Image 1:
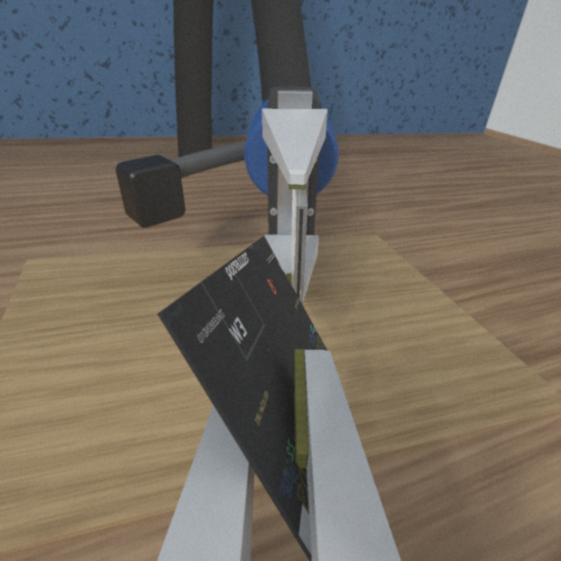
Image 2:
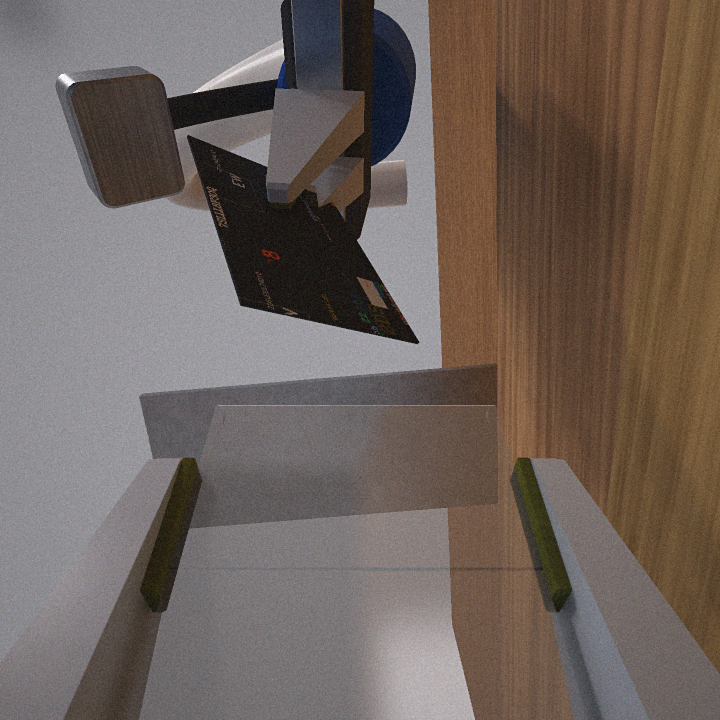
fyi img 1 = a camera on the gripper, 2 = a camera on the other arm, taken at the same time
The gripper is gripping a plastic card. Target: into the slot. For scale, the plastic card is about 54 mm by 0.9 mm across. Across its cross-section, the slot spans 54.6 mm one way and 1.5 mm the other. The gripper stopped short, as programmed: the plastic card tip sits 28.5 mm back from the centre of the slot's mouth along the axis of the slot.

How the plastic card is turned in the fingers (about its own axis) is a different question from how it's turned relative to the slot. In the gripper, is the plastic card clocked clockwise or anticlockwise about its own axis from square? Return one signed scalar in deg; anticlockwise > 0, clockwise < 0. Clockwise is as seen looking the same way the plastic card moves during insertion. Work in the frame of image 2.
+30
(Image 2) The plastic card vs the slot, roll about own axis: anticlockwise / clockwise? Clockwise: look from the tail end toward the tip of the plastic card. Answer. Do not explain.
anticlockwise
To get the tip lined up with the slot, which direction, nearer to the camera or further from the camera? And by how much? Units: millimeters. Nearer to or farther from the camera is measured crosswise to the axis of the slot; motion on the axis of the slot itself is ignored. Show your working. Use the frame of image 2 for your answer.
Image 2: tip at (341, 326), slot at (356, 411)
Image 1: tip at (299, 301), slot at (299, 268)
Let g be the gap along the axis, d the offset away from image 2's camera, and s the offset to the right in image 2
s ≈ -3.8 mm
In image 2 it looks 21.2 mm out along the axis: 0.72 g - 0.69 d - 0.02 s = 21.2
In image 1 it looks -0.6 mm across the axis (right is positive): 1.0 d - 0.05 s = -0.6
Solving: g = 28.6 mm, d = -0.8 mm
So: 0.8 mm further
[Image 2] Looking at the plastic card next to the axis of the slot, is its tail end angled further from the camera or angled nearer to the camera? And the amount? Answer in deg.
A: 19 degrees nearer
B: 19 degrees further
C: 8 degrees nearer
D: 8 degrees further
C
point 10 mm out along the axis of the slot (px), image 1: (300, 281)
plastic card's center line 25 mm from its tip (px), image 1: (291, 325)
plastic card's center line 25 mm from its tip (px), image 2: (312, 267)
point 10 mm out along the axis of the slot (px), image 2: (356, 379)
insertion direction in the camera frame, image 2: [0.00, 0.65, -0.76]
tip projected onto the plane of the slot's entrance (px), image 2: (338, 408)
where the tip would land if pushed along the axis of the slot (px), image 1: (297, 260)
